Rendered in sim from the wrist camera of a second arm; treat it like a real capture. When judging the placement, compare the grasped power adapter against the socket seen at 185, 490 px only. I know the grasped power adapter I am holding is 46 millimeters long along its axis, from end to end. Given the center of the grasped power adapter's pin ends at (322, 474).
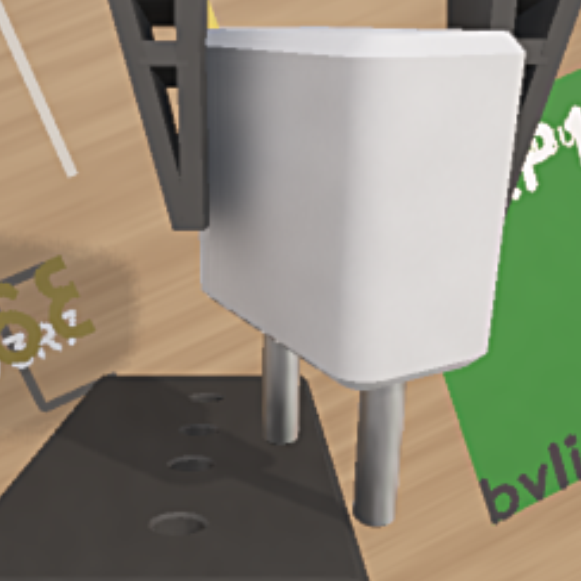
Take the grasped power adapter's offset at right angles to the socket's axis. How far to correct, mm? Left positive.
15 mm
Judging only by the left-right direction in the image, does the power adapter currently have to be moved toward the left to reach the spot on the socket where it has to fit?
Yes
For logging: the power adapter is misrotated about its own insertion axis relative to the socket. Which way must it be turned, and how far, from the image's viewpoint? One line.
clockwise 28.3 degrees
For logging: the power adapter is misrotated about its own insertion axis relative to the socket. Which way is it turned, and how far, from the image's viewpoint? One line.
counterclockwise 28.3 degrees
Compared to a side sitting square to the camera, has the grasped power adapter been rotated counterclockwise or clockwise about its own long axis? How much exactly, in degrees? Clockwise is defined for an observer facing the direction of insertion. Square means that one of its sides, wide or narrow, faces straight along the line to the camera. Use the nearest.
34.1° counterclockwise
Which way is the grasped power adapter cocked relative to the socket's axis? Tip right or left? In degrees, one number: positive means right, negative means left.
0.0
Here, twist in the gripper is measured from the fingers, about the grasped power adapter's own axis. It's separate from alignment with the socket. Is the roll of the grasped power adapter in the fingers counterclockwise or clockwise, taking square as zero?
counterclockwise
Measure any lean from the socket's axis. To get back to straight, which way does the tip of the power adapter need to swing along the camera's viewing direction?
Toward the camera
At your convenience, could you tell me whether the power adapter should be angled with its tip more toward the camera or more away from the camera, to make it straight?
Toward
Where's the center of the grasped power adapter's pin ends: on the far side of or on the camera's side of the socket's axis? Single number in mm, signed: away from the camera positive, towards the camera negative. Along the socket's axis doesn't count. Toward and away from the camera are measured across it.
-1
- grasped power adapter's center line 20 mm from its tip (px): (329, 305)
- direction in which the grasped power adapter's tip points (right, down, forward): [0.00, 0.91, 0.41]
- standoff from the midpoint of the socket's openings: 2 mm
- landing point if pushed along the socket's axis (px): (322, 493)
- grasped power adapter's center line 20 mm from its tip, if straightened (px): (326, 296)
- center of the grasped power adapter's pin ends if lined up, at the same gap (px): (185, 471)
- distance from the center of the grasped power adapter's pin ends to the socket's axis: 15 mm
